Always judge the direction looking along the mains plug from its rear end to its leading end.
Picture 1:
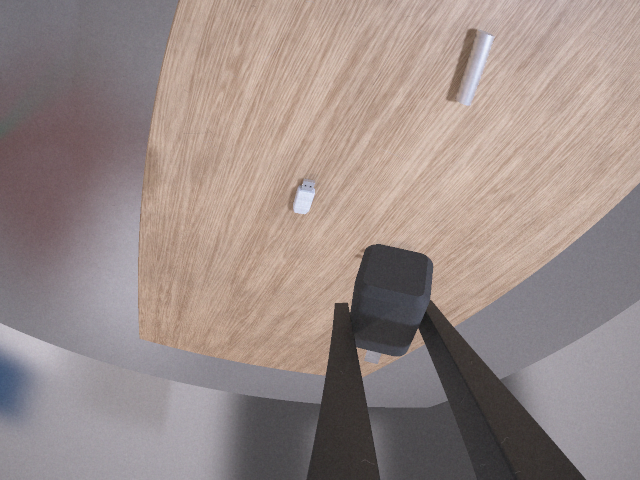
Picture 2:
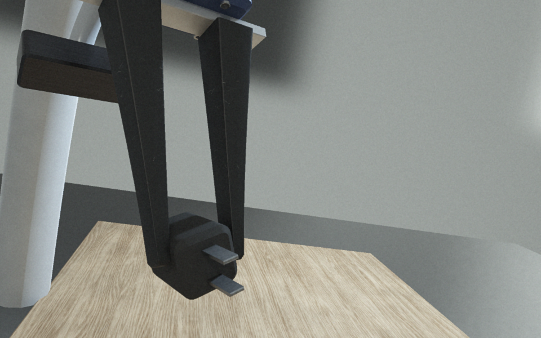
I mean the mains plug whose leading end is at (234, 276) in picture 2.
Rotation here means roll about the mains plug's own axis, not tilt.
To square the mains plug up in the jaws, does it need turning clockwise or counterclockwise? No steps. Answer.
counterclockwise
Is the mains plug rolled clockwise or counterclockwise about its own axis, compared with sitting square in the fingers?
clockwise
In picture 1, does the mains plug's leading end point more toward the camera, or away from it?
away
